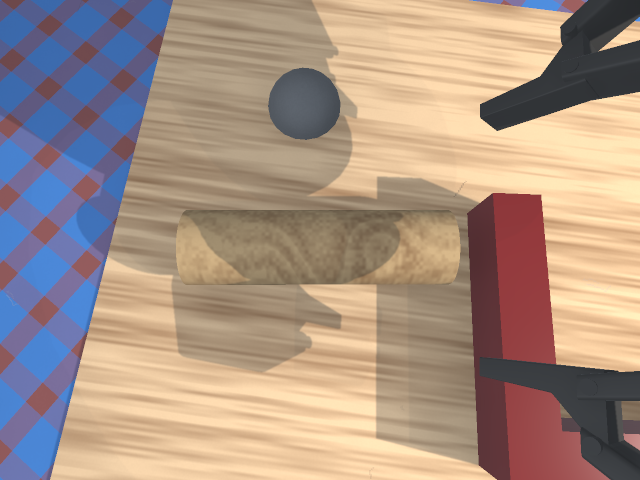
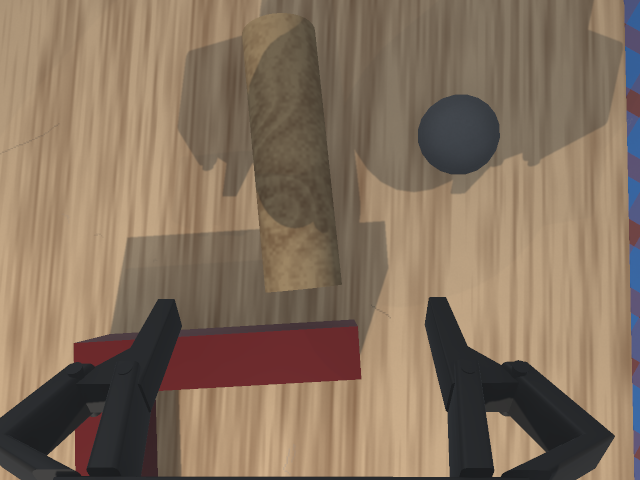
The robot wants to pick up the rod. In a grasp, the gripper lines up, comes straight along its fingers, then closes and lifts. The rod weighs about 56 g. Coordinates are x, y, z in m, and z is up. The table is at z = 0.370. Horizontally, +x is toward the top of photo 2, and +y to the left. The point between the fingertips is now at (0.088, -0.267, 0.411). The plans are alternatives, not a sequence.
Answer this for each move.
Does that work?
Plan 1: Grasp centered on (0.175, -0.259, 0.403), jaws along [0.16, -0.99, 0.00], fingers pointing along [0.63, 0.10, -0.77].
No
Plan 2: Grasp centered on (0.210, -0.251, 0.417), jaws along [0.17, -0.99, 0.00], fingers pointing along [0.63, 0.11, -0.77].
No
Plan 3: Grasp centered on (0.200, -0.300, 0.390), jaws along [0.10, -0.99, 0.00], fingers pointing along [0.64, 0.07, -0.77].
No
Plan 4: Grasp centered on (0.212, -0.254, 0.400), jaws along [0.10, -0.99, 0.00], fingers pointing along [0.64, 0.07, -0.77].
No
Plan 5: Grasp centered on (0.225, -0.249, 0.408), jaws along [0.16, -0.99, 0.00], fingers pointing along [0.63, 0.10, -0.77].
No
